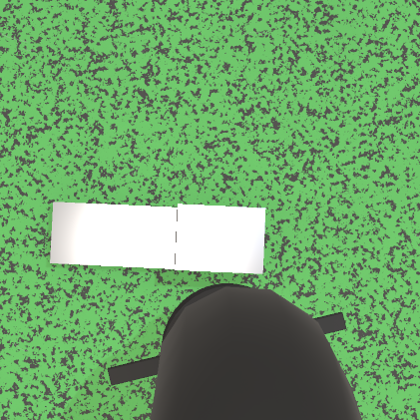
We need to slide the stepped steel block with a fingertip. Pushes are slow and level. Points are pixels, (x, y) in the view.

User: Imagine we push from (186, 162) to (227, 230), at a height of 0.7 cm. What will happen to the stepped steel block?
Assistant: It slides, and turns clockwise by about 15° (seen from above).
